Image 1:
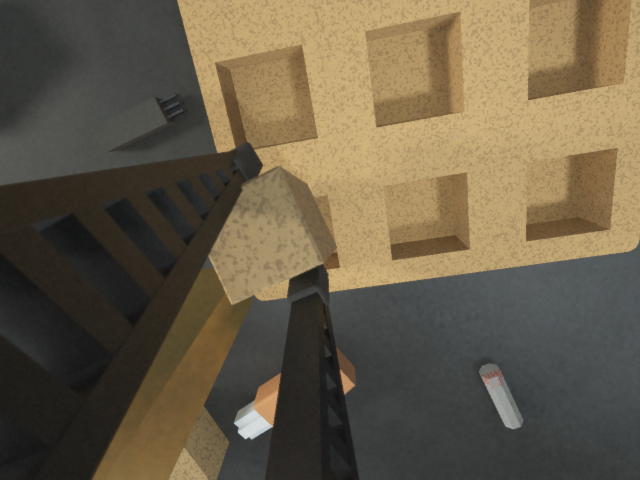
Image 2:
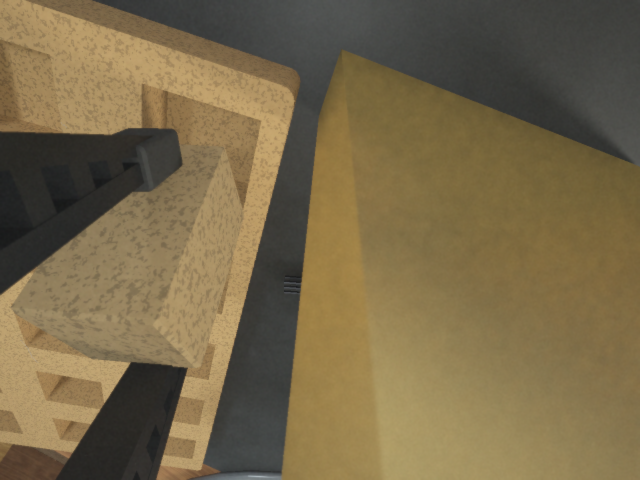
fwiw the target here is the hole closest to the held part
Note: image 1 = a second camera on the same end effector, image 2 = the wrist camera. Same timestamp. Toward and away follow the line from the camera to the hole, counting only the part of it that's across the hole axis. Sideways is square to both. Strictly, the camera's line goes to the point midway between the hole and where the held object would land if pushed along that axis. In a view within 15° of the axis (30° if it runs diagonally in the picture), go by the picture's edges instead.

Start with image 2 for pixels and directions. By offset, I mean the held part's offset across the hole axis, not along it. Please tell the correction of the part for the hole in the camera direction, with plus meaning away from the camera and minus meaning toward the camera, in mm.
-3.9 mm
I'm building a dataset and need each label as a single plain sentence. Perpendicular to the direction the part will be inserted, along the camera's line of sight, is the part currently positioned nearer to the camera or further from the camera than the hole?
It is positioned further from the camera.
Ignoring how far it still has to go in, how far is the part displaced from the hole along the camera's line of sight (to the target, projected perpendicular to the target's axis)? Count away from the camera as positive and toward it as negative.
+3.9 mm
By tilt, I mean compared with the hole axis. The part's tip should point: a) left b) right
b
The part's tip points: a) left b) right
a
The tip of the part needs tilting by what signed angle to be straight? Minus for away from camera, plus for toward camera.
-14.1°
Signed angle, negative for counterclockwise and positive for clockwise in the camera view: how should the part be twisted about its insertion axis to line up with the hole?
16.8°
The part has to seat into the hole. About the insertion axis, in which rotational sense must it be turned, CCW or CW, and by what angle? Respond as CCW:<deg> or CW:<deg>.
CW:16.8
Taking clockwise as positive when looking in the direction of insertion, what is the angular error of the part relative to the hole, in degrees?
-16.8°
